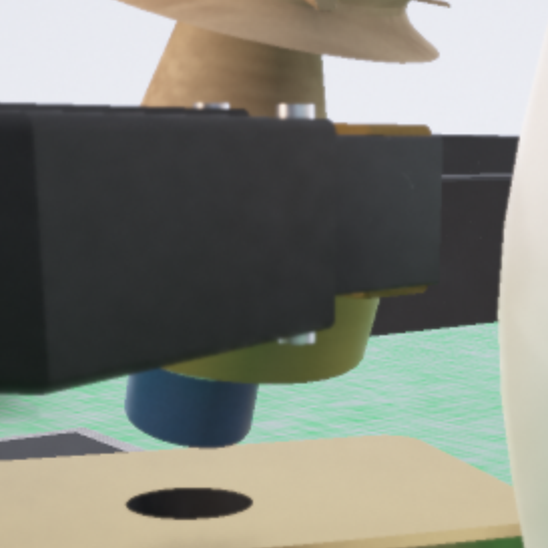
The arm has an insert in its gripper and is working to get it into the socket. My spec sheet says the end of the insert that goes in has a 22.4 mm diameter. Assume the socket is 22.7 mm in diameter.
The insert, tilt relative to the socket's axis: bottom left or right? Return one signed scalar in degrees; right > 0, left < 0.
-10.2
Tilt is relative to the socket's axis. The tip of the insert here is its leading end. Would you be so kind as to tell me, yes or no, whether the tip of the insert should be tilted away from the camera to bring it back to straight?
No
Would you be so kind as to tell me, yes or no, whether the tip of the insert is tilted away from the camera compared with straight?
Yes
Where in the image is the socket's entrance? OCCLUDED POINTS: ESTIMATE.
(189, 502)
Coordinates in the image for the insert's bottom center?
(187, 421)
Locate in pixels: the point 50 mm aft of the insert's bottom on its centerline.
(234, 134)
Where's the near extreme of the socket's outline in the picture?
(190, 519)
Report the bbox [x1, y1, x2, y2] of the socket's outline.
[125, 487, 252, 519]
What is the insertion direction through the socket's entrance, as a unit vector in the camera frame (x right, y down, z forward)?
[-0.02, 0.94, 0.34]
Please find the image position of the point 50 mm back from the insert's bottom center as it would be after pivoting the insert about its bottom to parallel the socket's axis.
(177, 120)
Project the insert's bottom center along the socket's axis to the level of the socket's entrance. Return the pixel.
(189, 502)
